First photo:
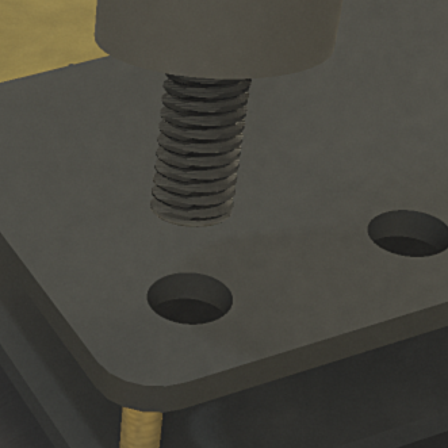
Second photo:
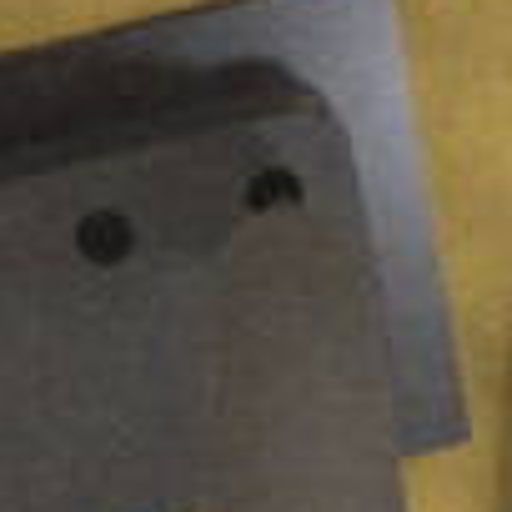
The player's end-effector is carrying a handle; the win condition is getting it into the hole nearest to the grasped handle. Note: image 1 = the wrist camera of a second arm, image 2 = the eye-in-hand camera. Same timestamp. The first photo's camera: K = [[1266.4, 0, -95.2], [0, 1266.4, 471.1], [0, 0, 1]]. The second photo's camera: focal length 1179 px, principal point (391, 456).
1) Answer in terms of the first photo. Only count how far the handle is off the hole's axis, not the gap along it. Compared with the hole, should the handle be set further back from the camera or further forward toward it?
Further forward

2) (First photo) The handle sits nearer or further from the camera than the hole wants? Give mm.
Further, 1.0 mm.

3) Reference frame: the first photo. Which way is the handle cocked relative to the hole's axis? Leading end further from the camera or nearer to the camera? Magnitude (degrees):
10° nearer

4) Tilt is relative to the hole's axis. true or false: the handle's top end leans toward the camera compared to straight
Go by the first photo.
false
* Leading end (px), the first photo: (190, 210)
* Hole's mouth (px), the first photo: (189, 297)
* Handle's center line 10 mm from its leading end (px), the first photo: (200, 130)
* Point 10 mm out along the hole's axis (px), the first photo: (197, 231)
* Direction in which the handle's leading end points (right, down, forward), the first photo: [0.01, 0.81, 0.59]
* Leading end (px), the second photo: (285, 223)
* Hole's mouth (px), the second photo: (275, 195)
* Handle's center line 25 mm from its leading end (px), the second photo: (290, 294)
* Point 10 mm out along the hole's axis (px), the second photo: (280, 212)
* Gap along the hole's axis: 12.3 mm
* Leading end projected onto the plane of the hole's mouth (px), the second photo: (278, 202)
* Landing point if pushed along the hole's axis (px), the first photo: (182, 292)

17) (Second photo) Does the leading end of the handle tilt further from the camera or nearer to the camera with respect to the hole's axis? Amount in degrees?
7° nearer

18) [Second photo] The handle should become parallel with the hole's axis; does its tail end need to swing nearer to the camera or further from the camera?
Nearer
